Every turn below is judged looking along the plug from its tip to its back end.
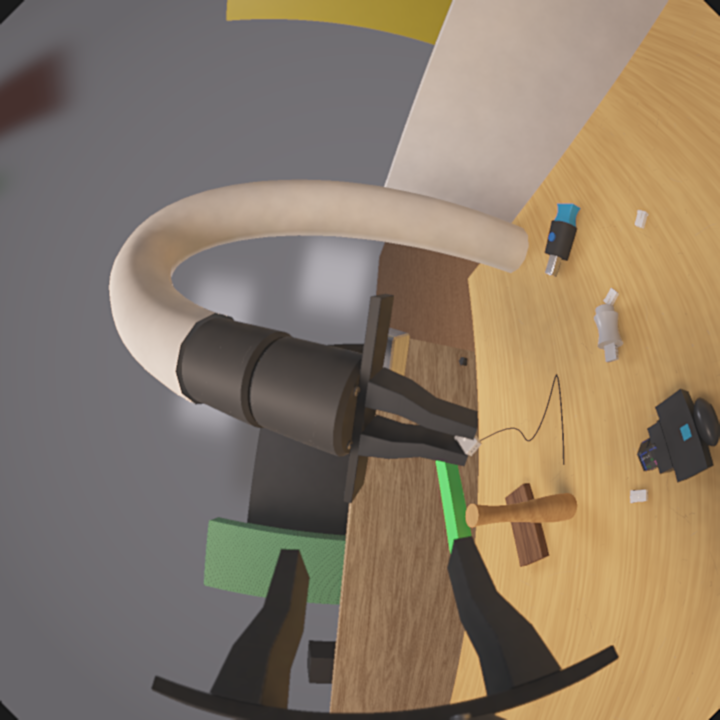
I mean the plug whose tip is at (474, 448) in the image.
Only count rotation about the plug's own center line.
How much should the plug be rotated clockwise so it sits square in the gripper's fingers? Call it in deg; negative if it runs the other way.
-26.1

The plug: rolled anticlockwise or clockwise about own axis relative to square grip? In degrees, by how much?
Clockwise, 26.1 deg
